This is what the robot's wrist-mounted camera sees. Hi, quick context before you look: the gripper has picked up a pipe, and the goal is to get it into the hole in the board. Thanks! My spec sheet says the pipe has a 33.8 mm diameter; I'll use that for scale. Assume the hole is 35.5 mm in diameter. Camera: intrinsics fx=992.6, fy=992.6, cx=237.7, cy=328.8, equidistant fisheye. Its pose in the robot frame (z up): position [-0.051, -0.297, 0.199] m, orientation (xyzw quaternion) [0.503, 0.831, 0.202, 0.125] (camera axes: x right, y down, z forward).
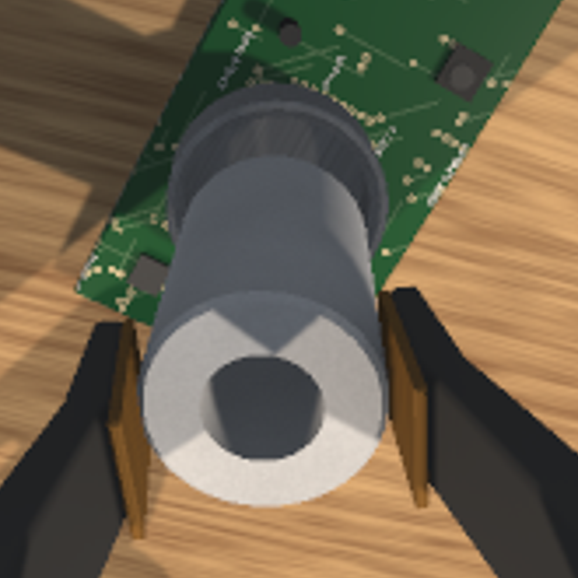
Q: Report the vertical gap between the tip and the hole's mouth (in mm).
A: 9.1

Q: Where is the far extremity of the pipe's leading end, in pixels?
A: (280, 325)

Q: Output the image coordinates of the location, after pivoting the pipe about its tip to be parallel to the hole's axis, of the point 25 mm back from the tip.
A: (278, 303)

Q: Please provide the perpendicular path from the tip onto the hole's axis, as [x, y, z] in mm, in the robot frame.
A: [-3.4, -0.7, 0.0]

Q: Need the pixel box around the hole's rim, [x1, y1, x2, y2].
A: [184, 120, 369, 293]

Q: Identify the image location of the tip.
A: (273, 244)

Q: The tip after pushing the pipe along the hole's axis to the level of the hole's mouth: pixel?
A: (272, 225)

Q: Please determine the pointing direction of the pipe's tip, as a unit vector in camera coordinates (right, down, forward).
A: [0.06, -0.46, 0.88]

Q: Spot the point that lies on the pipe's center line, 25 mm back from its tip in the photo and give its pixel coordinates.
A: (269, 304)

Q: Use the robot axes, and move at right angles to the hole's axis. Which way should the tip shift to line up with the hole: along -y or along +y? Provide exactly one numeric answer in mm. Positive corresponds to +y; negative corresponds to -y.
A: -0.7

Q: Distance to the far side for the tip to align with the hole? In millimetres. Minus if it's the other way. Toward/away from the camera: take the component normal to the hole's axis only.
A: -3.2

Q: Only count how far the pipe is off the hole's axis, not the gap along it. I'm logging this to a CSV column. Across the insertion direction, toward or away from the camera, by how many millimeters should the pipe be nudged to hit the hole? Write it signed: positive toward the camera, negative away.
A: 3.2

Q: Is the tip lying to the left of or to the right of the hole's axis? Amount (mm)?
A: 1.2 mm left

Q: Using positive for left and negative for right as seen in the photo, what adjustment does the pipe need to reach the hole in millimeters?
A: -1.2 mm

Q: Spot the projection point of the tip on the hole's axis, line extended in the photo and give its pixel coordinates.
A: (279, 227)

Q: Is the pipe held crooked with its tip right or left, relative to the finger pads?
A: Right

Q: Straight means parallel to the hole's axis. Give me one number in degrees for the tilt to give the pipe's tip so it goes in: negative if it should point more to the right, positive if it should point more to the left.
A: +3°

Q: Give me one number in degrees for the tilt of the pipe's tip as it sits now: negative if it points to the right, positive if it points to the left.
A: -3°

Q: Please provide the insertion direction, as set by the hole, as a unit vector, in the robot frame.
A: [0.00, 0.00, -1.00]

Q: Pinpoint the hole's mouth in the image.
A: (277, 209)
